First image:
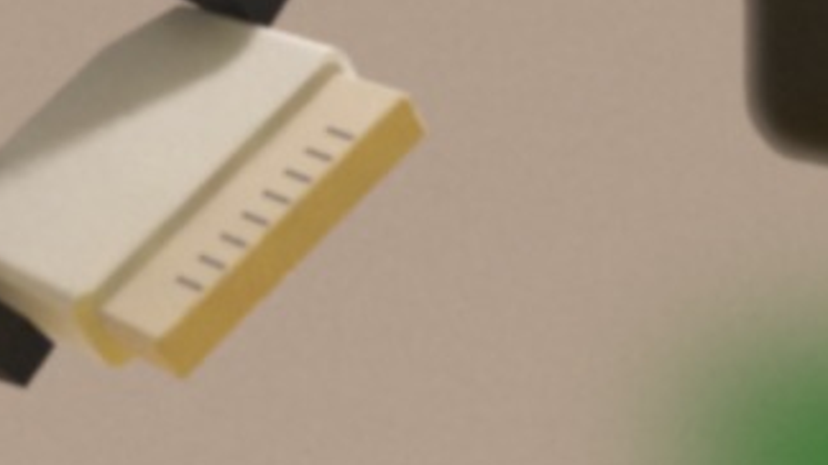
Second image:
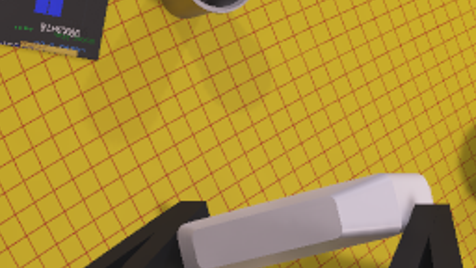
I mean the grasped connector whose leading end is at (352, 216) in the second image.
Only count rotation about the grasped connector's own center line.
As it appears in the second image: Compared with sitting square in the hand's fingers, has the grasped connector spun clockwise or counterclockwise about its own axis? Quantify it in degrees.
Counterclockwise, 13.6°
